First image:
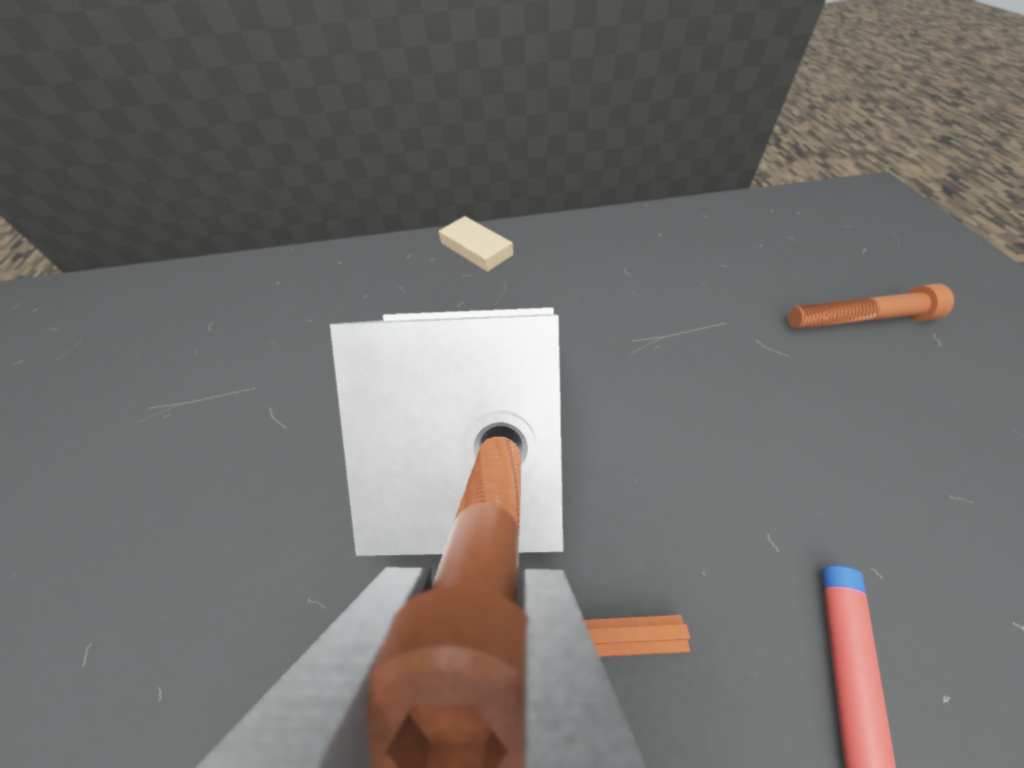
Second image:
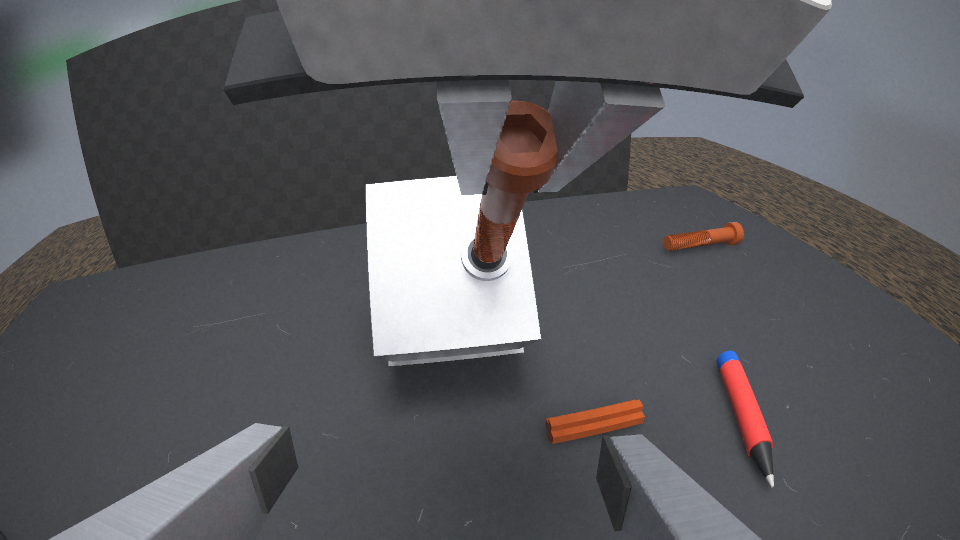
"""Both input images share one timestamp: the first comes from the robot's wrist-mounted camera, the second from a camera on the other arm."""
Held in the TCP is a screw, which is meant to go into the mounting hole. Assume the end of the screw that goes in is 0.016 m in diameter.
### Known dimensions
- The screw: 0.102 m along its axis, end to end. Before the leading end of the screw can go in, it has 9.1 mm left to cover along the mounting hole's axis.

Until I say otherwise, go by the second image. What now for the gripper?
It's lined up and straight, so push it straight in.
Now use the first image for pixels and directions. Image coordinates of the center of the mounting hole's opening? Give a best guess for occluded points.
[500, 448]
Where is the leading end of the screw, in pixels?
[499, 457]
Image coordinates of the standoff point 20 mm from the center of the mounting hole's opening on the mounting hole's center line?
[497, 467]
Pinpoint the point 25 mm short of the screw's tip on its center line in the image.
[494, 485]
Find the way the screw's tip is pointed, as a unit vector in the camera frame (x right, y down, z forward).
[0.03, -0.16, 0.99]
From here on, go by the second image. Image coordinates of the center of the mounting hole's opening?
[487, 253]
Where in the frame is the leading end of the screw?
[488, 248]
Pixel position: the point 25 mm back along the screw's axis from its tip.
[493, 230]
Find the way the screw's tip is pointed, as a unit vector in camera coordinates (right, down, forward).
[-0.06, 0.27, 0.96]
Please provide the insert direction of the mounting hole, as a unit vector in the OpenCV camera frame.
[-0.06, 0.26, 0.96]
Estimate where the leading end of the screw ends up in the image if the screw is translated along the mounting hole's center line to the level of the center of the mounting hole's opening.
[487, 253]
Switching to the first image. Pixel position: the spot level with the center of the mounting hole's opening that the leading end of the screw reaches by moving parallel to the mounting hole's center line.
[500, 449]
